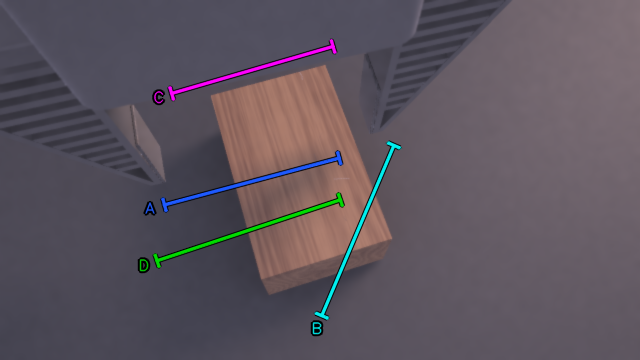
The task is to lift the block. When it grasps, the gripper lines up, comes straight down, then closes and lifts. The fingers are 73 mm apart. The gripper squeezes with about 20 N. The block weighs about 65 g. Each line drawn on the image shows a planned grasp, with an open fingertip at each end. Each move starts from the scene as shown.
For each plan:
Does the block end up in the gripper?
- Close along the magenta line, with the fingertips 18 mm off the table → No
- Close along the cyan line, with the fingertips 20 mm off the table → No
